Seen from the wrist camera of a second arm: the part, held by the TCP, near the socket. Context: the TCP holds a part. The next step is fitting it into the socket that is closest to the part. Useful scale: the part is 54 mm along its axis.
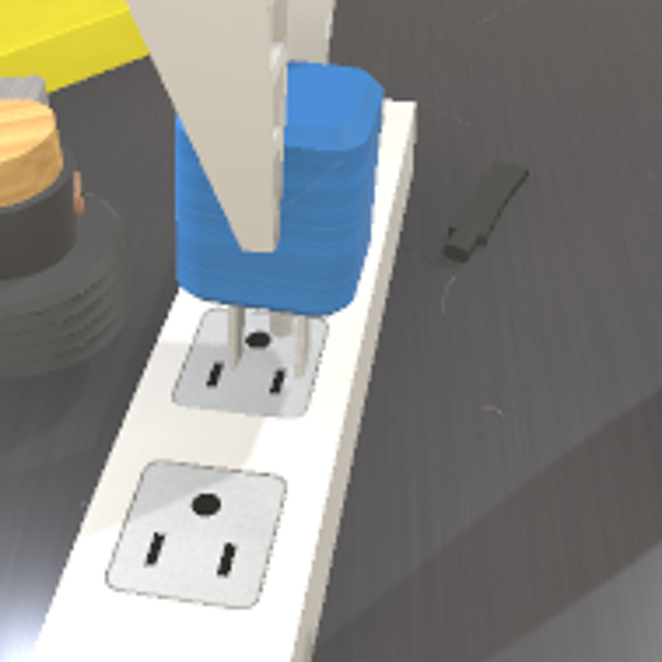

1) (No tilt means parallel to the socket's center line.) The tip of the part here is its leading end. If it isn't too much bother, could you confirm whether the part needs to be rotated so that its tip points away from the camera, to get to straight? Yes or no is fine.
Yes
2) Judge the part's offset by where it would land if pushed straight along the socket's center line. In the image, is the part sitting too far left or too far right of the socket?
Right
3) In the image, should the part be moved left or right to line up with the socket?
Left
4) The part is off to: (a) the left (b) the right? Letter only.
b
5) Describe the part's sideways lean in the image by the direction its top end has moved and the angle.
Right, 5°
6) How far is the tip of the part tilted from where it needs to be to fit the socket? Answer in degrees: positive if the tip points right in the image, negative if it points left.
-5°
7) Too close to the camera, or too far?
Too close.
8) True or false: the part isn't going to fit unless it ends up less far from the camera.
False
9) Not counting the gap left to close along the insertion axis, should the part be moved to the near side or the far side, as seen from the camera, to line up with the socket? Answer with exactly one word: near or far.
far
